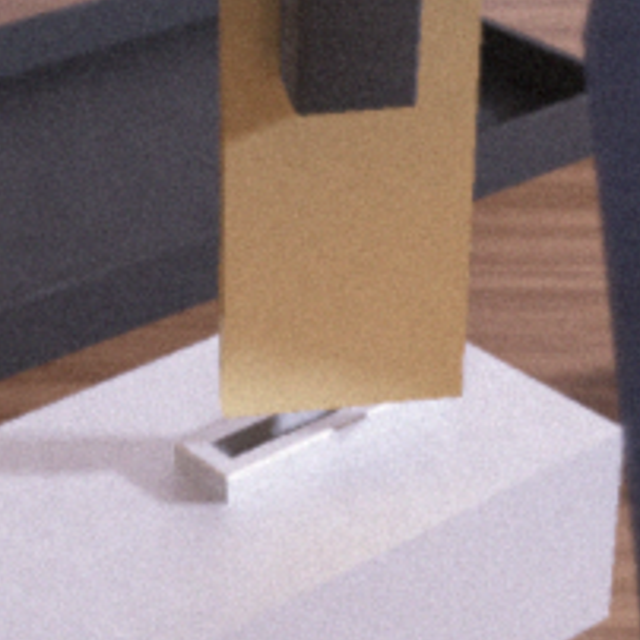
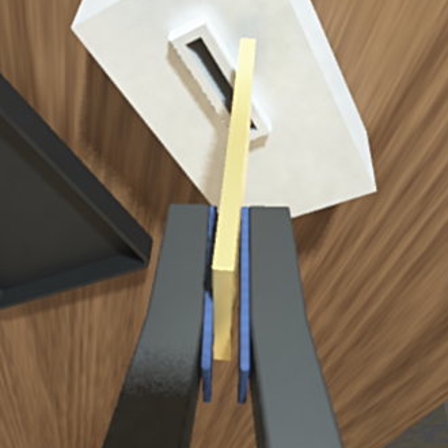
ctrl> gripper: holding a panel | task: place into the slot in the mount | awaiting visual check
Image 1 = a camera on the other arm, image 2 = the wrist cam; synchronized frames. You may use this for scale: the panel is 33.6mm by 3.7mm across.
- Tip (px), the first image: (341, 402)
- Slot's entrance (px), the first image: (315, 408)
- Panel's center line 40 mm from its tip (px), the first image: (347, 136)
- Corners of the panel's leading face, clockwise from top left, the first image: (219, 405), (455, 385), (462, 398), (223, 419)
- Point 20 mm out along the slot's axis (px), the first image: (317, 284)
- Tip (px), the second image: (245, 93)
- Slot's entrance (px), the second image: (223, 89)
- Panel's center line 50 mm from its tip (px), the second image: (232, 224)
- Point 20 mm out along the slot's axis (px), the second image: (220, 134)
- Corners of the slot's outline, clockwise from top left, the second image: (184, 44), (201, 36), (257, 129), (243, 135)
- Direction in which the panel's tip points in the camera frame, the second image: [0.09, -0.78, 0.62]
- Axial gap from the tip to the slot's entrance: 4.7 mm
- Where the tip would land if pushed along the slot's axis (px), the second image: (245, 84)
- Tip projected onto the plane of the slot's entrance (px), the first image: (340, 431)
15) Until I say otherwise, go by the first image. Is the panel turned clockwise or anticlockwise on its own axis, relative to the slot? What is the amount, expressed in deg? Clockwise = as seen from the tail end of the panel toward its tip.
Clockwise, 29.2°
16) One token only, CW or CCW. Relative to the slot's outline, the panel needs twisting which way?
CCW
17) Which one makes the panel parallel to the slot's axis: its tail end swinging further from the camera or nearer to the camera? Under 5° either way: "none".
none
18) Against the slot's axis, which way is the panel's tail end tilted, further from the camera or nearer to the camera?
Further
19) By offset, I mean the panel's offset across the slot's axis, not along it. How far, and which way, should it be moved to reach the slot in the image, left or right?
3.6 mm left
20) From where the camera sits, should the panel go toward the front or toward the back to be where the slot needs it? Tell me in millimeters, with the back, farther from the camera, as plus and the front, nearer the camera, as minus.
+5.7 mm
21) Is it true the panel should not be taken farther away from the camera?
No
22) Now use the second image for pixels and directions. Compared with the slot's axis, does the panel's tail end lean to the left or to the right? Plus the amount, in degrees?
Left, 2.2°
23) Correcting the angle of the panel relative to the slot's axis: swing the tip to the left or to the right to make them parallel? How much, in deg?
Left, 2.2°
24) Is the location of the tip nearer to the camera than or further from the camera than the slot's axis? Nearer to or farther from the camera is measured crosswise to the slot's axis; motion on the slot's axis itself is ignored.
Nearer
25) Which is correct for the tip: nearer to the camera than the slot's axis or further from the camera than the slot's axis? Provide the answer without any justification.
Nearer
